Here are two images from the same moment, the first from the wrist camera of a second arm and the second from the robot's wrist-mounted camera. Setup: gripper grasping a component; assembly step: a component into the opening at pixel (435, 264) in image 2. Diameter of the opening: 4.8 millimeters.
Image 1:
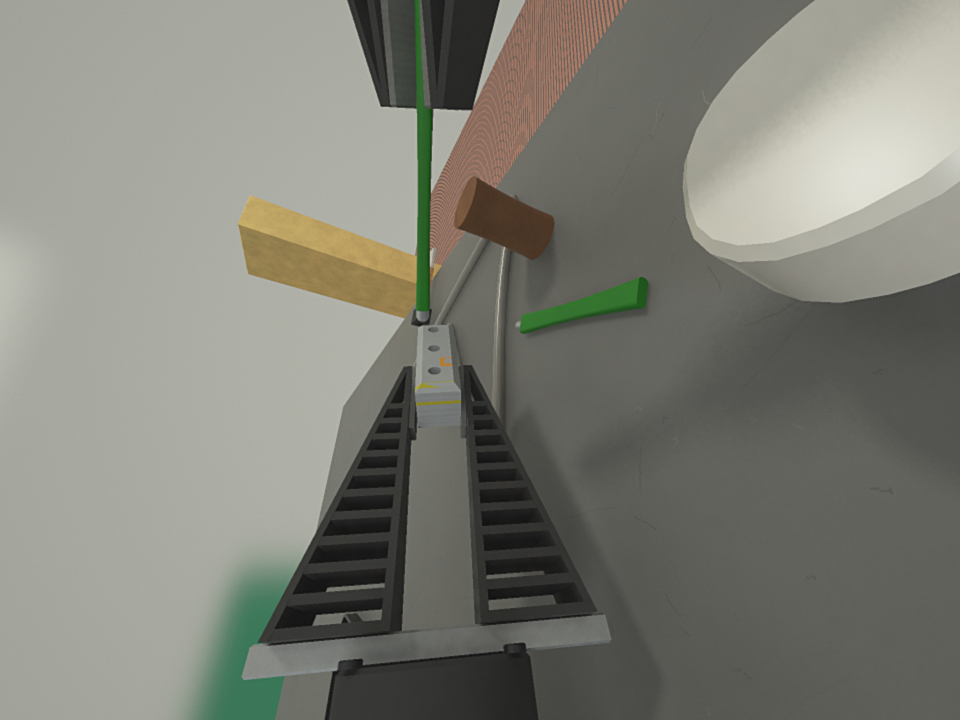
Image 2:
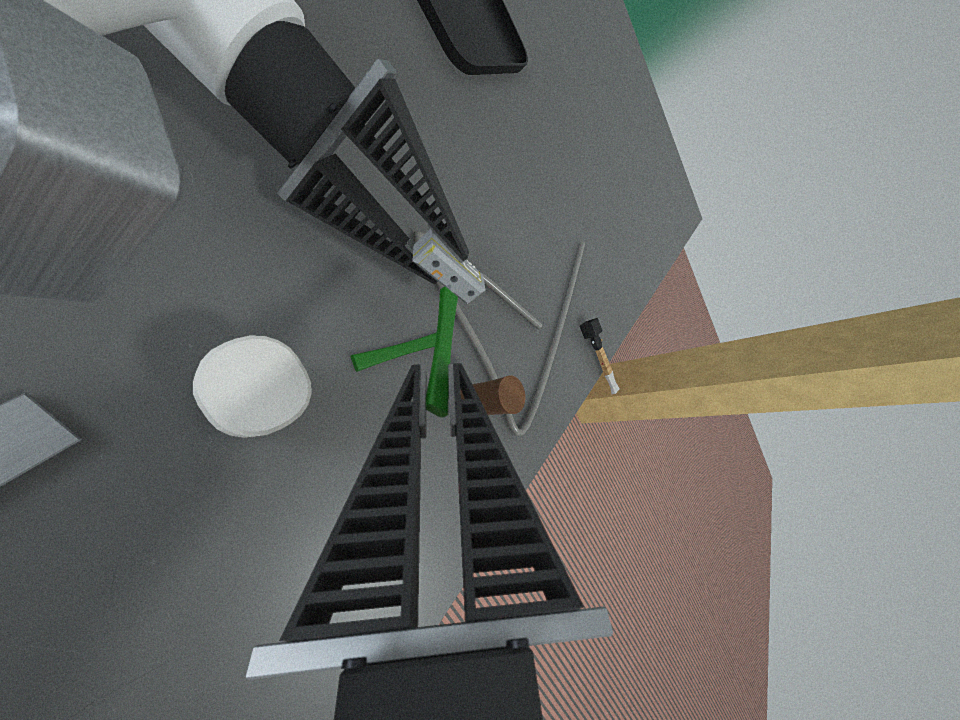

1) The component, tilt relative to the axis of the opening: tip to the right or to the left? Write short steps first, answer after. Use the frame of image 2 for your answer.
Tip at (449,287)
50 mm back along its center line: (442,355)
If it were straight, that would be at (453,355)
The difference has a component of 11.2 px to the left
At about 2.22 px/mm, that's 11.2 / 2.22 = 5.0 mm
Its tail end leans asin(5.0 / 50) = 6° that way, so its tip points to the right
Final answer: right
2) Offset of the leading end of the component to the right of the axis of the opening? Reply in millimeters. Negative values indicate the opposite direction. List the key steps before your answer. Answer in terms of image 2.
Tip at (449,287), opening at (435,264)
Gap along the axis ≈ 17.8 mm
Pushed straight in, it lands at (448,268)
Its miss has a component of 13.0 px to the right
Scale that way ≈ 1.74 px/mm
Offset = 13.0 / 1.74 = 7.5 mm
Final answer: 7.5
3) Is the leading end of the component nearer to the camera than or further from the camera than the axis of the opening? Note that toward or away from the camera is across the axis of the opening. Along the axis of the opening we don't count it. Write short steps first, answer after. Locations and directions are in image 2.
Image 2: tip at (449,287), opening at (435,264)
Image 1: tip at (422,318), opening at (434,370)
Let g be the gap along the axis, d the offset away from image 2's camera, and s the offset to the right in image 2
s ≈ 7.5 mm
In image 2 it looks 11.9 mm out along the axis: 0.55 g + 0.83 d - 0.03 s = 11.9
In image 1 it looks 18.6 mm out along the axis: 0.8 g + 0.42 d + 0.43 s = 18.6
Solving: g = 17.7 mm, d = 2.9 mm
Final answer: further
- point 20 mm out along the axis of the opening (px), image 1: (432,323)
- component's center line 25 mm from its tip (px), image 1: (423,250)
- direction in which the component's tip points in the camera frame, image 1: [-0.12, 0.77, 0.63]
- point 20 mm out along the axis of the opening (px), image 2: (435,285)
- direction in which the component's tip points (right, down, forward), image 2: [0.01, -0.75, 0.66]
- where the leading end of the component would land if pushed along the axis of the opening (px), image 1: (425,359)
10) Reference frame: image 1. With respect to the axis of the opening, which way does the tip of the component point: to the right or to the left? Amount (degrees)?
4 deg left
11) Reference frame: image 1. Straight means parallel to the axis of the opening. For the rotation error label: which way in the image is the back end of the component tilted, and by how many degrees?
Right, 4°
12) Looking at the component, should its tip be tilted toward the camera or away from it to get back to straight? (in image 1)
toward
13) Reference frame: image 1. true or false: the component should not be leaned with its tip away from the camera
true
